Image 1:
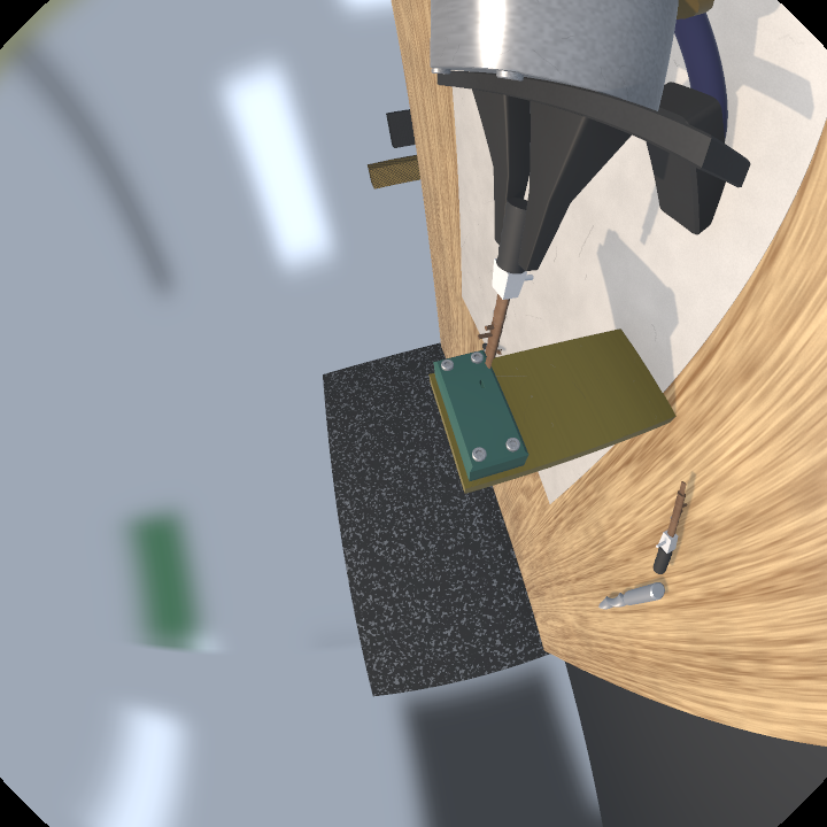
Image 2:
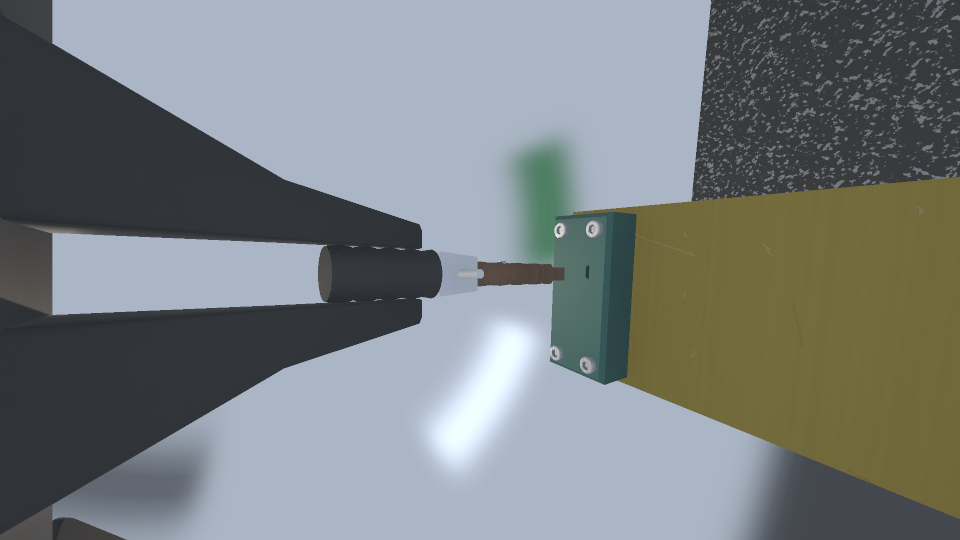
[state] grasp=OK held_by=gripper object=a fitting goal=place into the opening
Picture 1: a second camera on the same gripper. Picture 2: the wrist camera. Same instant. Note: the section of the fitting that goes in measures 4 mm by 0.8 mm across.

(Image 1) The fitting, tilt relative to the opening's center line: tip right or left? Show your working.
Tip at (487, 365)
50 mm back along its center line: (511, 263)
If it were straight, that would be at (494, 269)
The difference has a component of 16.7 px right
At about 3.17 px/mm, that's 16.7 / 3.17 = 5.3 mm
Its rear end leans asin(5.3 / 50) = 6° that way, so its tip points left
Answer: Left
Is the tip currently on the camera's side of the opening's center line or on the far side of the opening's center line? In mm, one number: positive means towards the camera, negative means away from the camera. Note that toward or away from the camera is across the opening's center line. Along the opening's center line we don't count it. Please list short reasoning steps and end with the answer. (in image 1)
Image 1: tip at (487, 365), opening at (482, 384)
Image 2: tip at (563, 273), opening at (587, 272)
Let g be the gap along the axis, d the offset away from image 1's camera, and s the offset to the right in image 1
s ≈ 1.7 mm
In image 1 it looks 8.1 mm out along the axis: 0.56 g + 0.83 d - 0.01 s = 8.1
In image 2 it looks 7.1 mm out along the axis: 0.64 g - 0.39 d - 0.66 s = 7.1
Solving: g = 13.3 mm, d = 0.8 mm
Answer: -0.8
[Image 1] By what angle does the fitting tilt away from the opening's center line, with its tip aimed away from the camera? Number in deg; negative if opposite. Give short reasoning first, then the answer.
If it were straight, the fitting would be seen about 37° from end-on
It's seen about 43° from end-on
Its rear end leans 43 - 37 = 6° away from the camera, so its tip points towards the camera
Answer: -6
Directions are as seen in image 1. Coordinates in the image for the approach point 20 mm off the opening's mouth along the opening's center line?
(484, 356)
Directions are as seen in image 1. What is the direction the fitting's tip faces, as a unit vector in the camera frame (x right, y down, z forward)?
[0.00, 0.55, 0.83]
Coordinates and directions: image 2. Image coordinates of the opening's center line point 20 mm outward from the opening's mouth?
(544, 274)
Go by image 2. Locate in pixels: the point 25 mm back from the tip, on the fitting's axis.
(508, 273)
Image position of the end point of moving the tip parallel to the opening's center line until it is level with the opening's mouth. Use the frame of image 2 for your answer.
(591, 272)
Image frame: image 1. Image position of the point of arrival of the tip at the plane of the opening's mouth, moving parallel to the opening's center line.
(485, 383)
